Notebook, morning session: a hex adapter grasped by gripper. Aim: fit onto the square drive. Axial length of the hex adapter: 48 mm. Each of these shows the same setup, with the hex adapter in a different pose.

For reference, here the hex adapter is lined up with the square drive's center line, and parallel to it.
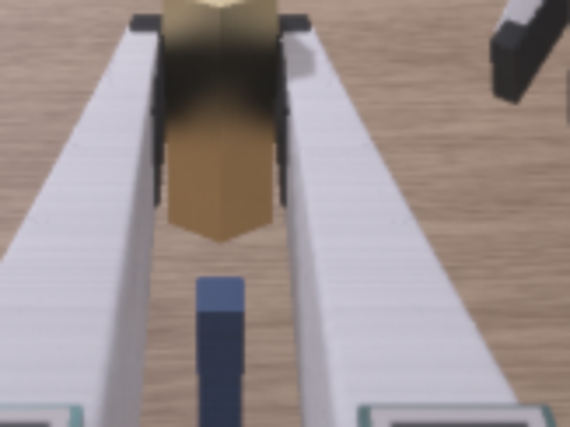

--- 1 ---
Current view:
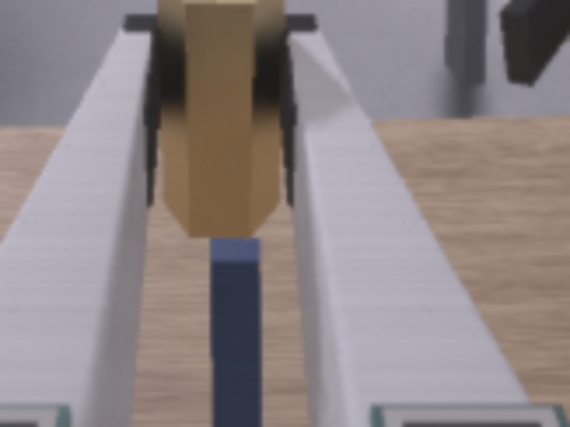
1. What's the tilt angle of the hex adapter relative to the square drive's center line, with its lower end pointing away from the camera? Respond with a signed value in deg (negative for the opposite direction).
15
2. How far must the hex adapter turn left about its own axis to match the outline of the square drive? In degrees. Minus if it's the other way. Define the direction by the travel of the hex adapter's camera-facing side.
28
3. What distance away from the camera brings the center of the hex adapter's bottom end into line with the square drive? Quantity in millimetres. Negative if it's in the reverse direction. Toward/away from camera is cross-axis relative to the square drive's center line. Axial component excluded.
-2
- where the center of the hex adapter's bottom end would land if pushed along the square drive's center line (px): [221, 243]

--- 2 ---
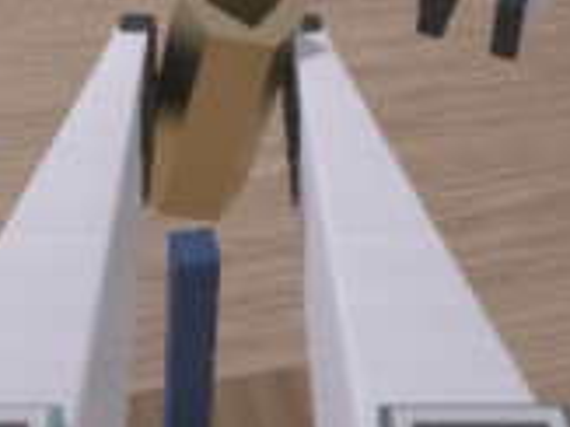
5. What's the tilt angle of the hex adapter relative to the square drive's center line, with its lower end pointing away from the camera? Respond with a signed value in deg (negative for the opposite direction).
11
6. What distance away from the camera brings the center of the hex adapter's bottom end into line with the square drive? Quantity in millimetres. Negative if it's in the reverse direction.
0
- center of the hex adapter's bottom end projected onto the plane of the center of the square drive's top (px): [186, 245]

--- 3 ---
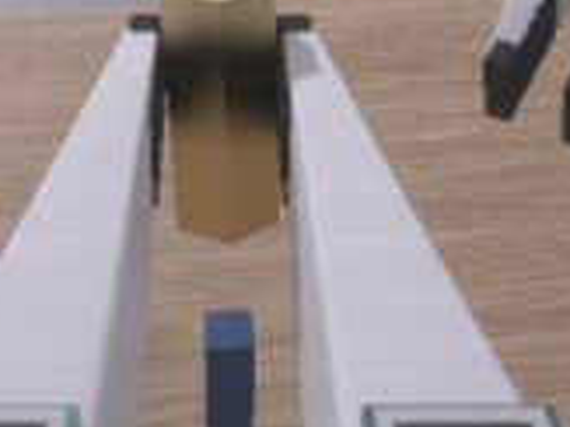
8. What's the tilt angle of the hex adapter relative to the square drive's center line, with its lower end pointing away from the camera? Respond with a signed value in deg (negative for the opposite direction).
-3
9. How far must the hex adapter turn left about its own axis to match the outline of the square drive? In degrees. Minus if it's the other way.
-1
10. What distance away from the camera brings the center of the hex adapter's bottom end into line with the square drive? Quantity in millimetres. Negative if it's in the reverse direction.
-3
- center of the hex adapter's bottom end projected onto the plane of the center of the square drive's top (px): [226, 318]

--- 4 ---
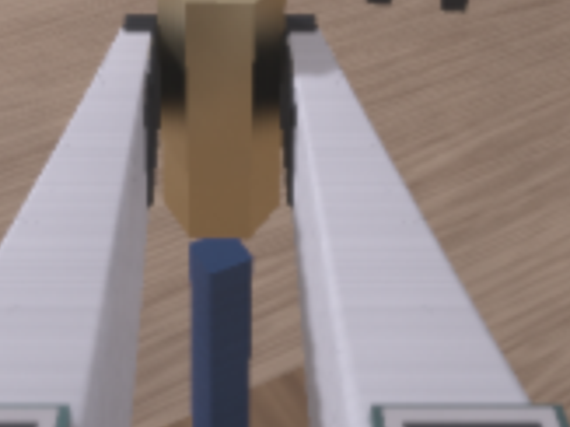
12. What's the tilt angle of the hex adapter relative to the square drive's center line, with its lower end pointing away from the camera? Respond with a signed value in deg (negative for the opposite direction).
0
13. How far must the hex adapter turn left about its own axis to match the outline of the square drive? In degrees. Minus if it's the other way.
0
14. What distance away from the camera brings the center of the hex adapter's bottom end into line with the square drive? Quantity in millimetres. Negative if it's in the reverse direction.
0
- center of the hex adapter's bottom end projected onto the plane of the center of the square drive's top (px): [221, 250]

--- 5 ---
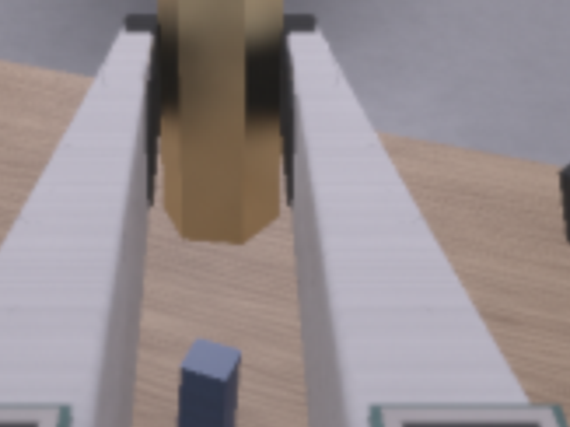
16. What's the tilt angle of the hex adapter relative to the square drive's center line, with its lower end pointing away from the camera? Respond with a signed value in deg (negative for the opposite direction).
3
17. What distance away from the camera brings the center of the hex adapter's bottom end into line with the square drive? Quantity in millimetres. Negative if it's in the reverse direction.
0
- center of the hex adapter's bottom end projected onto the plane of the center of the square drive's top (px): [210, 358]
